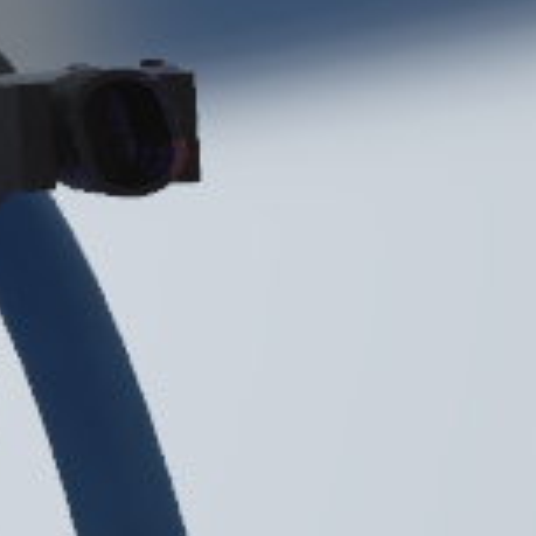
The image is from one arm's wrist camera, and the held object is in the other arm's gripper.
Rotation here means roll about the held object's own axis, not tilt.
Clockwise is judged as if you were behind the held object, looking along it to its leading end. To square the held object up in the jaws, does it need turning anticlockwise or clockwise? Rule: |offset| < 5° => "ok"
anticlockwise

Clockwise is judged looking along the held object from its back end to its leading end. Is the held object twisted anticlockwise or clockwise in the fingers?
clockwise

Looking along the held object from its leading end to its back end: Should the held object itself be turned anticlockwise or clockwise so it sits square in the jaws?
clockwise

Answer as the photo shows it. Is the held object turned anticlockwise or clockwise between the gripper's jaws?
anticlockwise
